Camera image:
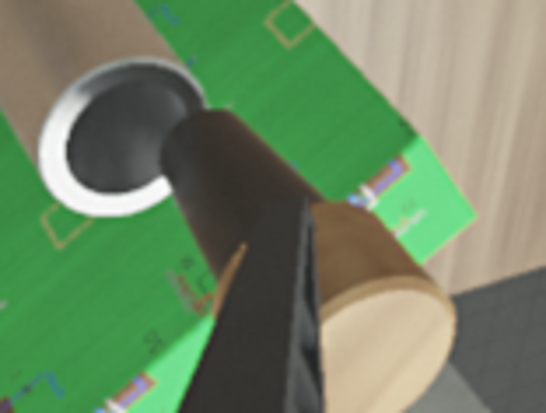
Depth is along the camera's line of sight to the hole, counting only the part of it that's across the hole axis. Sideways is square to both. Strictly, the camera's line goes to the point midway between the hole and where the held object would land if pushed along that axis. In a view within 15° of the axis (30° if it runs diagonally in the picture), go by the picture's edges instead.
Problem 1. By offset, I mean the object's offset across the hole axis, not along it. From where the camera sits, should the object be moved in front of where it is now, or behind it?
in front

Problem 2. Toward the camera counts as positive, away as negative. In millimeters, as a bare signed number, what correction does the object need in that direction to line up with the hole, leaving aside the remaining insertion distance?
3.9

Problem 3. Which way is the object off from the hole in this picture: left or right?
right
